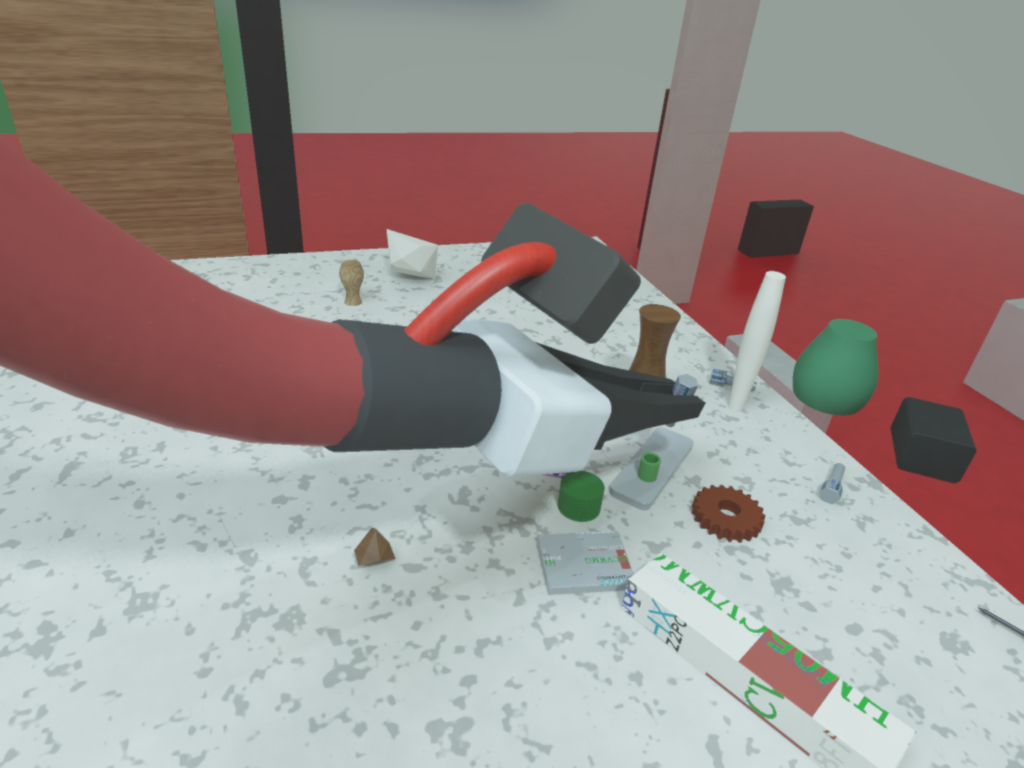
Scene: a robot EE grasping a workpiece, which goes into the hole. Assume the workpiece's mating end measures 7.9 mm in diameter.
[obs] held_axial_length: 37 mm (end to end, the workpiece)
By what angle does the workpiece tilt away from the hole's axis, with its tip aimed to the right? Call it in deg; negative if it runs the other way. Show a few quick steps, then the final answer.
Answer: Tip at (668, 423)
30 mm back along its center line: (684, 388)
If it were straight, that would be at (678, 384)
The difference has a component of 6.9 px to the right
At about 1.65 px/mm, that's 6.9 / 1.65 = 4.2 mm
Its rear end leans asin(4.2 / 30) = 8° that way, so its tip points to the left
Answer: -8
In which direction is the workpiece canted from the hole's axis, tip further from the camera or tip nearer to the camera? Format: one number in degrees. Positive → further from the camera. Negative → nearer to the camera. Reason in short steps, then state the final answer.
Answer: If it were straight, the workpiece would be seen about 56° from end-on
It's seen about 51° from end-on
Its rear end leans 56 - 51 = 5° nearer to the camera, so its tip points further from the camera
Answer: 5
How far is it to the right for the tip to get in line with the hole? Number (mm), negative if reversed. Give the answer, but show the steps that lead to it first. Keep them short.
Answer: Tip at (668, 423), hole at (651, 458)
Gap along the axis ≈ 25.1 mm
Pushed straight in, it lands at (661, 453)
Its miss has a component of 8.9 px to the right
Scale that way ≈ 1.54 px/mm
Offset = 8.9 / 1.54 = 5.8 mm
Answer: -5.8
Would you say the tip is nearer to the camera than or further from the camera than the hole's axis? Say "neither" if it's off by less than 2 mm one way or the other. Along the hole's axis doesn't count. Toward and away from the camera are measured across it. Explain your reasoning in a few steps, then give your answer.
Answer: Tip at (668, 423), hole at (651, 458)
Gap along the axis ≈ 25.1 mm
Pushed straight in, it lands at (661, 453)
Its miss has a component of 7.5 px further from the camera
Scale that way ≈ 0.9 px/mm
Offset = 7.5 / 0.9 = 8.3 mm
Answer: Further
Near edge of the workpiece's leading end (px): (668, 426)
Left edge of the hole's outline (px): (644, 456)
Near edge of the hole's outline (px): (650, 462)
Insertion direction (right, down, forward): [-0.07, 0.84, 0.54]
